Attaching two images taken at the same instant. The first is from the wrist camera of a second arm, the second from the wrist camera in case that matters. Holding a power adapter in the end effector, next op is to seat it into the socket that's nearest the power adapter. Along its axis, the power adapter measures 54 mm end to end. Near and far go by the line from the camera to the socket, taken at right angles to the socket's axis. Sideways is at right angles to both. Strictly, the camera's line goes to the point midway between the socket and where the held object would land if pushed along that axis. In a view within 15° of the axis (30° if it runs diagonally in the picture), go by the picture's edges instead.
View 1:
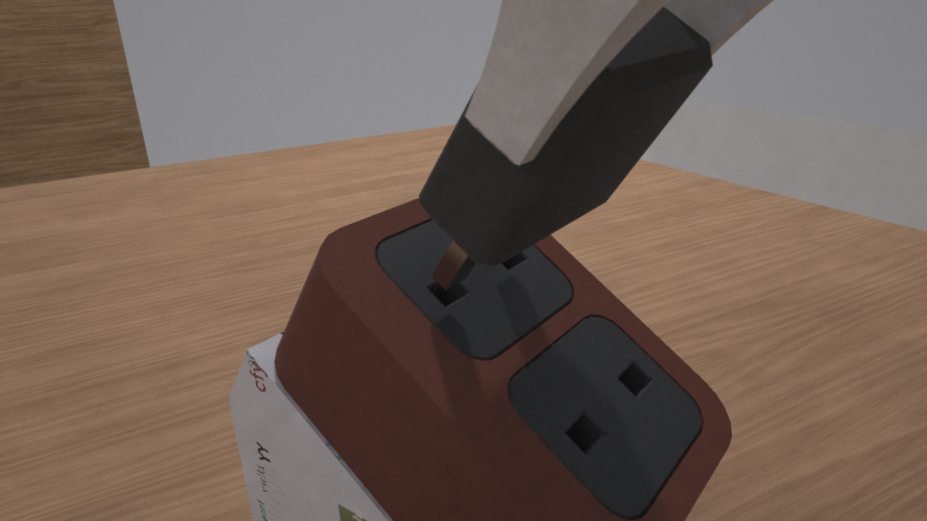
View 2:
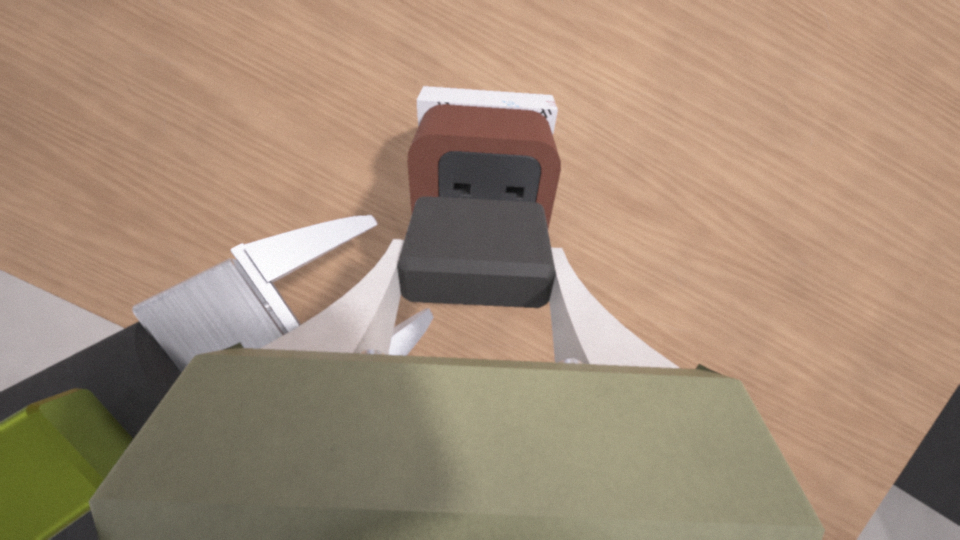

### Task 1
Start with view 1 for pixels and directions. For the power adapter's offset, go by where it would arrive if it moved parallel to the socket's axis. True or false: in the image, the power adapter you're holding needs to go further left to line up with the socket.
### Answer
False
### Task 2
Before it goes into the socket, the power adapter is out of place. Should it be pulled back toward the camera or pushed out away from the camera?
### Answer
Pushed out
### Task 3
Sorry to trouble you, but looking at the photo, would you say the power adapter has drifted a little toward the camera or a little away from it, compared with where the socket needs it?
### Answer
toward
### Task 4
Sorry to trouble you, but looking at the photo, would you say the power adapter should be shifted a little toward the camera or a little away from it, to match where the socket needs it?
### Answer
away
